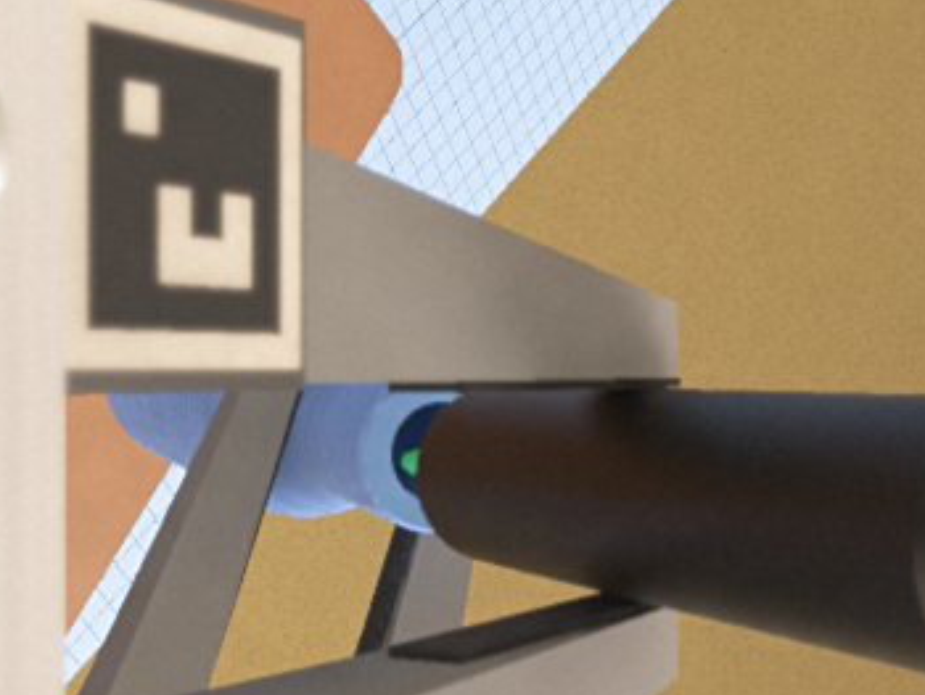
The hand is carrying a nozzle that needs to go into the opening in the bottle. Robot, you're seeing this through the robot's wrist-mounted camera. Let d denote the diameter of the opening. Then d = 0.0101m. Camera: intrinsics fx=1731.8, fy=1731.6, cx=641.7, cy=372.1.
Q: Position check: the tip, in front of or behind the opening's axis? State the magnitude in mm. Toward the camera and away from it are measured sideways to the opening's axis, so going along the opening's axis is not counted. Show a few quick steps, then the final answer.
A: Tip at (410, 461), opening at (439, 452)
Gap along the axis ≈ 1.7 mm
Pushed straight in, it lands at (404, 459)
Its miss has a component of 30.8 px toward the viewer
Scale that way ≈ 9.44 px/mm
Offset = 30.8 / 9.44 = 3.3 mm
Final answer: 3.3 mm in front

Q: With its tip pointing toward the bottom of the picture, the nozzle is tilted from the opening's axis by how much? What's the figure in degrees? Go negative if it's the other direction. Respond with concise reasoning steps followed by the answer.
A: Tip at (410, 461)
50 mm back along its center line: (658, 495)
If it were straight, that would be at (652, 543)
The difference has a component of 47.9 px toward the top of the picture
At about 13.9 px/mm, that's 47.9 / 13.9 = 3.4 mm
Its tail end leans asin(3.4 / 50) = 4° that way, so its tip points toward the bottom of the picture
Final answer: 4

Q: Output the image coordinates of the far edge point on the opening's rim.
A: (483, 466)

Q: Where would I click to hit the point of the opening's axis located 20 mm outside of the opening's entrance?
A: (520, 477)

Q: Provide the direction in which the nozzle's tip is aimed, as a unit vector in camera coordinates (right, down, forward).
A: [-0.48, 0.00, 0.88]

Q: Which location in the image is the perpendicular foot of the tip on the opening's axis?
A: (445, 454)
